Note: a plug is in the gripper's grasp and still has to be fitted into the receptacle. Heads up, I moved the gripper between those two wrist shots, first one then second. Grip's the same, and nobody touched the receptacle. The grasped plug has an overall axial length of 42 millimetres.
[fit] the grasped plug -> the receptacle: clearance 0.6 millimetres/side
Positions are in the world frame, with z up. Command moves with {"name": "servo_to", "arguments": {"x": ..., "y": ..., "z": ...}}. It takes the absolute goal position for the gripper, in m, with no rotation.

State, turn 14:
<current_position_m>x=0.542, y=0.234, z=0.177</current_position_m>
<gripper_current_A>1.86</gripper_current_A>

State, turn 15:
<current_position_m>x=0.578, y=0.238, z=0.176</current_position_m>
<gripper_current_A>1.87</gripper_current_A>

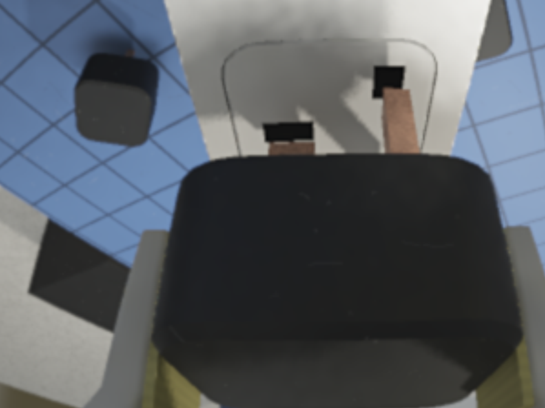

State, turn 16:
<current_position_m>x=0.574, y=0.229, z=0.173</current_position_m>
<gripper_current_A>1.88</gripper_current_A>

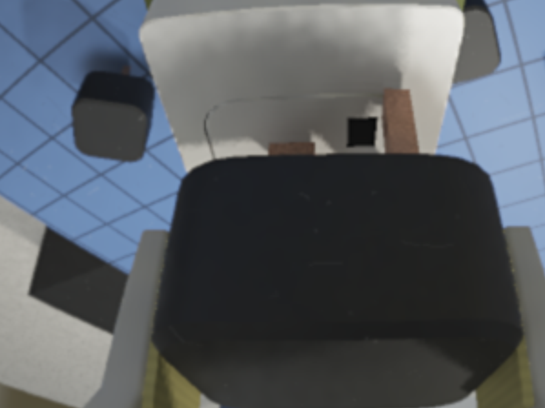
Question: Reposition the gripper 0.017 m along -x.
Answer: {"name": "servo_to", "arguments": {"x": 0.557, "y": 0.229, "z": 0.173}}
